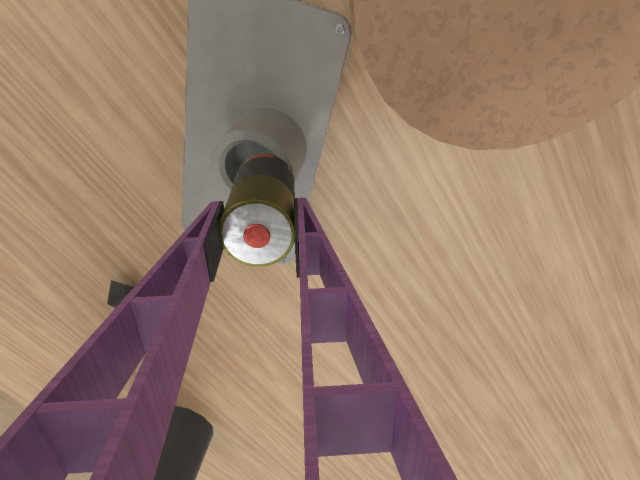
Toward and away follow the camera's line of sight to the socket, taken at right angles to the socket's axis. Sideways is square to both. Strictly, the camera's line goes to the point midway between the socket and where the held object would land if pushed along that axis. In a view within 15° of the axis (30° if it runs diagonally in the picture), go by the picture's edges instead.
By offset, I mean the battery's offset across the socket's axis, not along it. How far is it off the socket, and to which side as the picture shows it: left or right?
7.8 mm to the right
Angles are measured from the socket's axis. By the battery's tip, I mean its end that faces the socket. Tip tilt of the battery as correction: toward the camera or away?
As correction, the tip should be tilted 13.3° toward the camera.
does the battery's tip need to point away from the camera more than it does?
no
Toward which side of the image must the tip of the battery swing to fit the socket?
Right
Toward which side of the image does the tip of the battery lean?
Left
